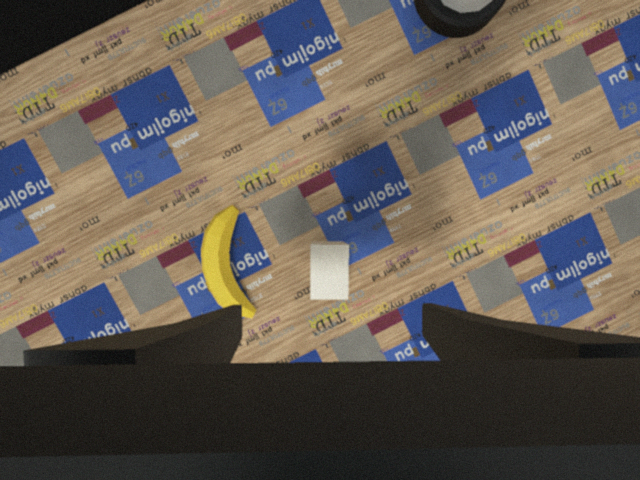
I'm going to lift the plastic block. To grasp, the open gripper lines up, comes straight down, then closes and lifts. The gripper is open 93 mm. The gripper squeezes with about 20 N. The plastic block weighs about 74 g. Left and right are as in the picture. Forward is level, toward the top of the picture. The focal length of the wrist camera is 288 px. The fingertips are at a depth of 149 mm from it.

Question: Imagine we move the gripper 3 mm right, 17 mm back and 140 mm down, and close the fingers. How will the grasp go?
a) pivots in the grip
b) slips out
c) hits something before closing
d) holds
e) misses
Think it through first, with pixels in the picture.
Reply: Open fingertips: (279, 290) and (372, 290)
Their height above the table: 18 mm
Way in: clear.
The fingers overlap it by 32 mm from their tips.
Width at the pads: 33 mm
Once gripped, the pads press on it head-on.
Weight: about 74 g
Center of mass: (328, 267), 22 mm horizontally from the middle of where it's gripped
The pads can hold that.
Answer: d

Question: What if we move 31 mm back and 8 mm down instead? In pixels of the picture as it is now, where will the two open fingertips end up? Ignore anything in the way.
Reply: (246, 371) and (415, 368)

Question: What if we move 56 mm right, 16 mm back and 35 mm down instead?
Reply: (344, 326) and (486, 325)

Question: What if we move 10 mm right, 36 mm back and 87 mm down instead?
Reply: (281, 328) and (393, 327)

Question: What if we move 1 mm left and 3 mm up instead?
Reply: (239, 322) and (422, 320)
